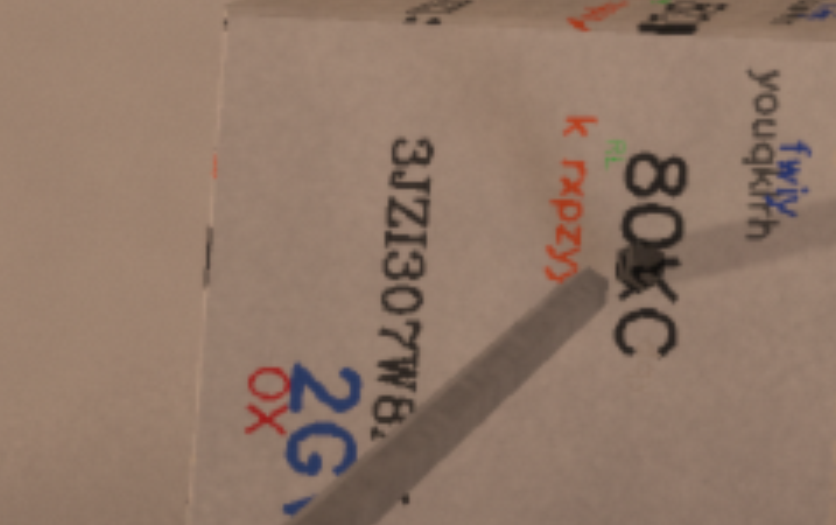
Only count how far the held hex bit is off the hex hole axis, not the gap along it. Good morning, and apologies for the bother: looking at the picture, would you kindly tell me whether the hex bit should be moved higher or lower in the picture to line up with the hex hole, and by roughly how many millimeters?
Higher, by 0.7 mm

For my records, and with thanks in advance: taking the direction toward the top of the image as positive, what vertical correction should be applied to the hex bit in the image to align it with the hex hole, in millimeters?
+0.7 mm

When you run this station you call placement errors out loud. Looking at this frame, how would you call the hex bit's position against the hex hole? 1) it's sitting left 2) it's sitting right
1

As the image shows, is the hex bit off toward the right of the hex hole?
No

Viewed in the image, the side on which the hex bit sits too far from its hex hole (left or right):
Left
